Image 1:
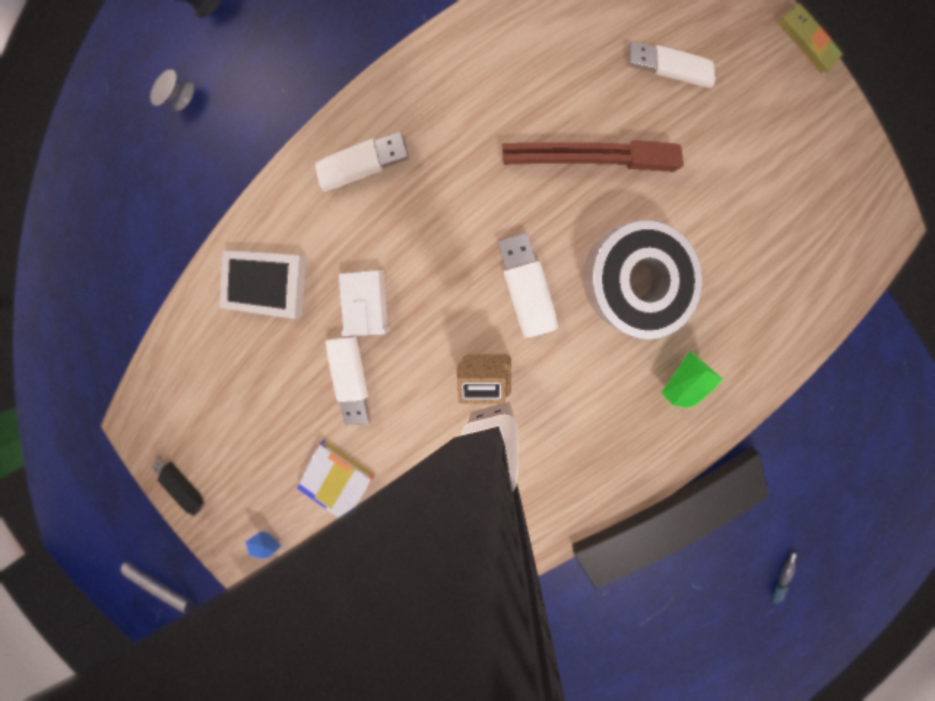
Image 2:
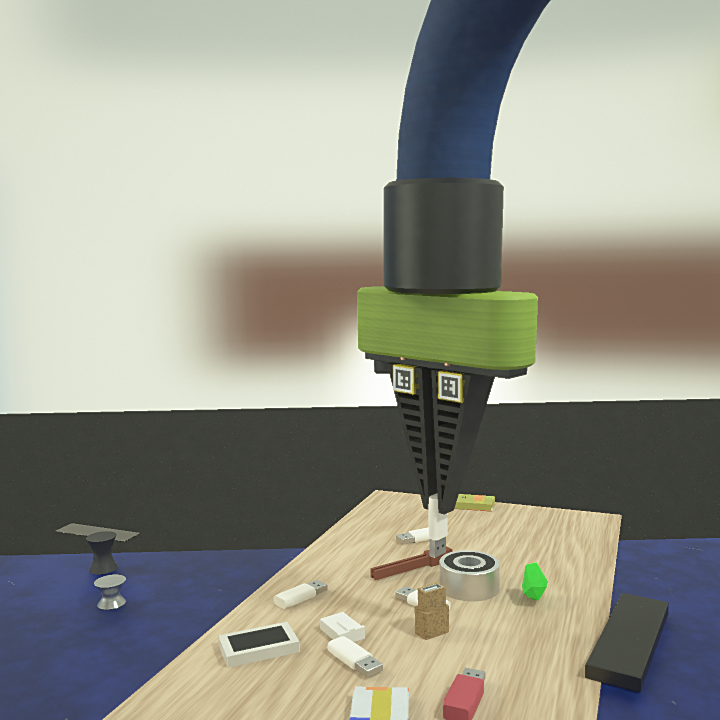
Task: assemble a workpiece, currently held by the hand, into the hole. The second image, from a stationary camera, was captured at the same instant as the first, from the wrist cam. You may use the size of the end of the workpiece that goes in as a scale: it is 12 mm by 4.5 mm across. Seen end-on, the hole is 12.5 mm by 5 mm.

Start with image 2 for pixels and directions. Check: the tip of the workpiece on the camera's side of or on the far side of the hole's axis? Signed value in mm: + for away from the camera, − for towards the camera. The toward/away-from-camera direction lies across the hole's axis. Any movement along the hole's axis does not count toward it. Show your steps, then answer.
Image 2: leading end at x=437, y=554, hole at x=431, y=587
Image 1: leading end at x=492, y=413, hole at x=481, y=391
Let g be the gap along the axis, d the offset away from image 2's camera, and s the offset to the right in image 2
s ≈ 3.9 mm
In image 2 it looks 20.8 mm out along the axis: 0.91 g + 0.42 d = 20.8
In image 1 it looks 5.6 mm out along the axis: 0.31 g - 0.88 d + 0.35 s = 5.6
Solving: g = 21.6 mm, d = 2.8 mm
Final answer: 2.8

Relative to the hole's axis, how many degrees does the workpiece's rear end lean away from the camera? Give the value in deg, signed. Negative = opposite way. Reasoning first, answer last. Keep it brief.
If it were straight, the workpiece would be seen about 68° from end-on
It's seen about 66° from end-on
Its rear end leans 68 - 66 = 2° towards the camera, so its leading end points away from the camera
Final answer: -2

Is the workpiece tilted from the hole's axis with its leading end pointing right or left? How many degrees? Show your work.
Leading end at x=437, y=554
20 mm back along its center line: x=438, y=525
If it were straight, that would be at x=437, y=524
The difference has a component of 0.5 px right
At about 1.56 px/mm, that's 0.5 / 1.56 = 0.3 mm
Its rear end leans asin(0.3 / 20) = 1° that way, so its leading end points left
Final answer: 1° left

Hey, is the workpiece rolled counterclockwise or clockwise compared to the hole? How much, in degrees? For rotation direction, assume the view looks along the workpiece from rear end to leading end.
16° counterclockwise

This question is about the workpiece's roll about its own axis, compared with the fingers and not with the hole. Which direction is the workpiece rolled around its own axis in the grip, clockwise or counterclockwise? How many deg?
0°
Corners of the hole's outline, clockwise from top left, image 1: x=463, y=384, x=499, y=384, x=499, y=397, x=463, y=397
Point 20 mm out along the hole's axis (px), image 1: x=476, y=411
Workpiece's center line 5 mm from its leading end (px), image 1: x=491, y=419
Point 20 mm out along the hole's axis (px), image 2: x=431, y=558
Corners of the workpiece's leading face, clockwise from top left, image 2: x=429, y=556, x=440, y=550, x=445, y=552, x=434, y=558
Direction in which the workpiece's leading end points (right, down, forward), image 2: [0.00, 0.99, 0.16]
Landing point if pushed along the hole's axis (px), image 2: x=437, y=585
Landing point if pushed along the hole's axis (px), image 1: x=495, y=391

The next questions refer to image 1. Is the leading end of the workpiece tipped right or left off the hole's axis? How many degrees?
0°
